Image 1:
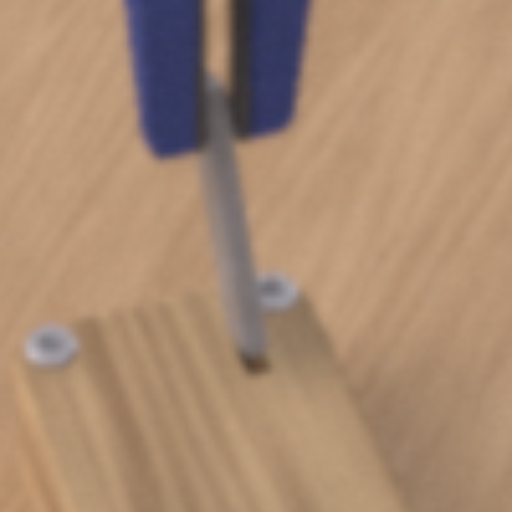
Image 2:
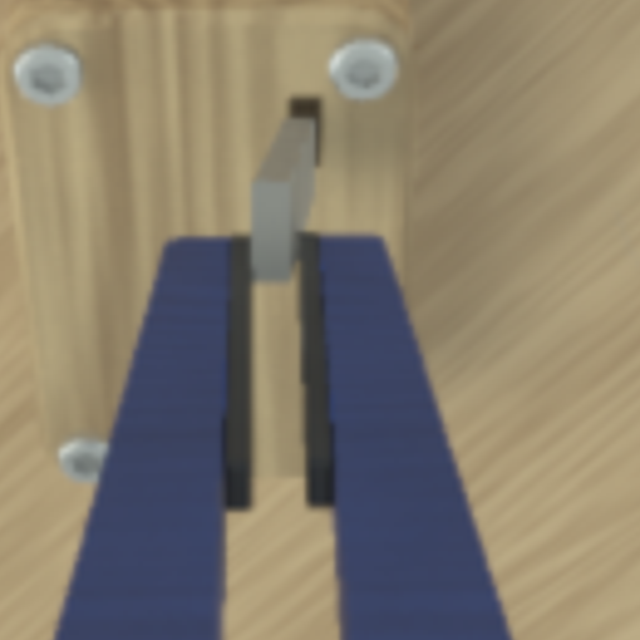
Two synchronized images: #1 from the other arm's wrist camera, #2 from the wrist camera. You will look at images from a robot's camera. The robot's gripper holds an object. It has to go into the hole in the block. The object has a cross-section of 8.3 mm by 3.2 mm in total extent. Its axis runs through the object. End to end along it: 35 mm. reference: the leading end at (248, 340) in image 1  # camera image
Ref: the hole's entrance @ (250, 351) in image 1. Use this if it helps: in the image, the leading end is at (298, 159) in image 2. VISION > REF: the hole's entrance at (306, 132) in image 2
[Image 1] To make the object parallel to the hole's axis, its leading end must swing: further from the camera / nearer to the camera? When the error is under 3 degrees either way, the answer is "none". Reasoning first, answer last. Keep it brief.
If it were straight, the object would be seen about 42° from end-on
It's seen about 62° from end-on
Its back end leans 62 - 42 = 20° further from the camera, so its leading end points nearer to the camera
Answer: further

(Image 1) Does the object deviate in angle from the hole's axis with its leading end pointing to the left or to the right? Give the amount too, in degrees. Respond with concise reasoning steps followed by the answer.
Leading end at (248, 340)
30 mm back along its center line: (209, 117)
If it were straight, that would be at (261, 163)
The difference has a component of 56.5 px to the left
At about 8.52 px/mm, that's 56.5 / 8.52 = 6.6 mm
Its back end leans asin(6.6 / 30) = 13° that way, so its leading end points to the right
Answer: 13 degrees right

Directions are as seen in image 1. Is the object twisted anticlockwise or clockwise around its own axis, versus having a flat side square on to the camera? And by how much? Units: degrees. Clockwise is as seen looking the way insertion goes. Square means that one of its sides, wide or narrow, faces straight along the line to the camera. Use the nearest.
14 degrees anticlockwise

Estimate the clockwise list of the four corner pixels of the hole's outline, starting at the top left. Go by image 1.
(227, 330), (251, 324), (273, 371), (248, 378)

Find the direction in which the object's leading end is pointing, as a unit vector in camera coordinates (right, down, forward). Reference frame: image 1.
[0.20, 0.77, 0.61]

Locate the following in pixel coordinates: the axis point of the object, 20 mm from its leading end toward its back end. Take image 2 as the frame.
(284, 197)

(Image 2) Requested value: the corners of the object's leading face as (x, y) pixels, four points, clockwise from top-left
(281, 117), (314, 118), (314, 201), (282, 200)

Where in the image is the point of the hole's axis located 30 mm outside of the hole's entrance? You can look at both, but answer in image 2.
(315, 315)

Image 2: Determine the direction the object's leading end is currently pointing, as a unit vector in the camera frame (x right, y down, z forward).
[0.06, -0.20, 0.98]

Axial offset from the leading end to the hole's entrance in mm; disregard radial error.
3.4 mm

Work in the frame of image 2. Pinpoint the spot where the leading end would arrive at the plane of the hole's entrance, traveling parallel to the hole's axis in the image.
(297, 141)

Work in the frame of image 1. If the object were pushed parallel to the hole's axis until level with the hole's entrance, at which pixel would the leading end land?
(246, 358)

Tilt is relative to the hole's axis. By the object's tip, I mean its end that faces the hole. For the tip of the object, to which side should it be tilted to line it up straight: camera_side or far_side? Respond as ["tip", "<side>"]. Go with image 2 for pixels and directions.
["tip", "camera_side"]
